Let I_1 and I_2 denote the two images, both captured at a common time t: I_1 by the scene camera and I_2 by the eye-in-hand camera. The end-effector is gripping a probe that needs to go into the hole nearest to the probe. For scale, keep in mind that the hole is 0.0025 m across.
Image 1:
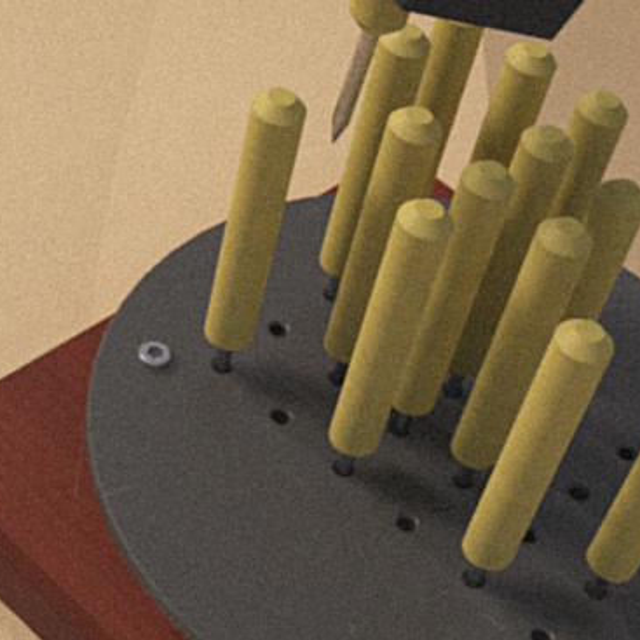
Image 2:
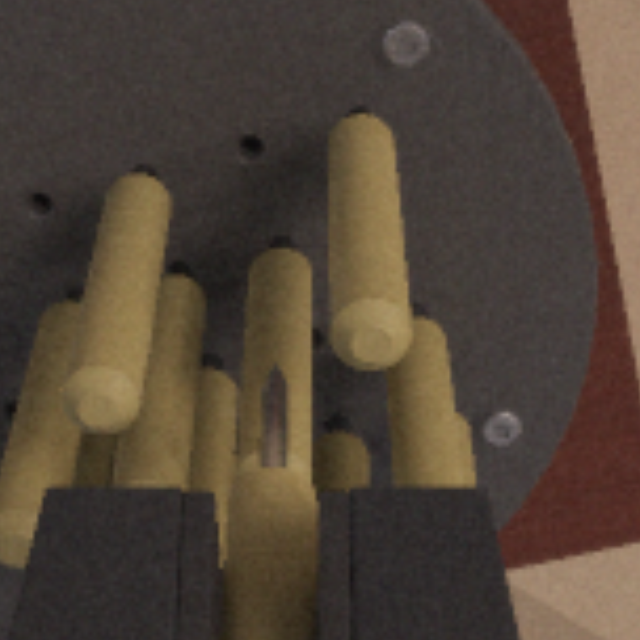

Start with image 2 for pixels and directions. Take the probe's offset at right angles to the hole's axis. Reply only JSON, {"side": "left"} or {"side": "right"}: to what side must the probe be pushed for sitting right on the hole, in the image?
{"side": "left"}

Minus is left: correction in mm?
-3.4 mm

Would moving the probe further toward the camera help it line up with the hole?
No

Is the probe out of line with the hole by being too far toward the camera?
Yes

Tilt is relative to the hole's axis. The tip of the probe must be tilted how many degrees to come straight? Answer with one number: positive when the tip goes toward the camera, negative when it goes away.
-5°

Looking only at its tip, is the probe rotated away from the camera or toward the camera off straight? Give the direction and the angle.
Toward the camera, 5°

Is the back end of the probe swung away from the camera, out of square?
Yes
